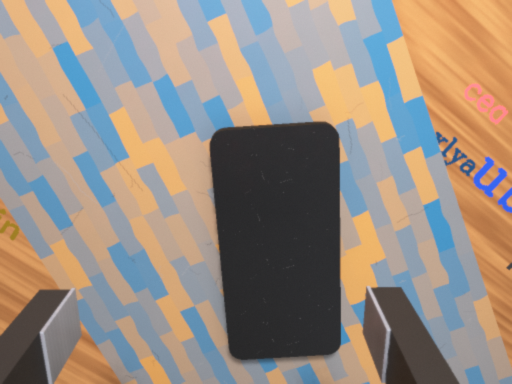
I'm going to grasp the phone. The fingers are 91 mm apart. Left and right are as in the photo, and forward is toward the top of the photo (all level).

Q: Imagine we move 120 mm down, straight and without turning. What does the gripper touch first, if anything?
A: The phone

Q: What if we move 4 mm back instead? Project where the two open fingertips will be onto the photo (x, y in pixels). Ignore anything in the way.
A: [80, 321] and [363, 319]

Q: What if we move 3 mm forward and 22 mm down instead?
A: [99, 271] and [350, 270]
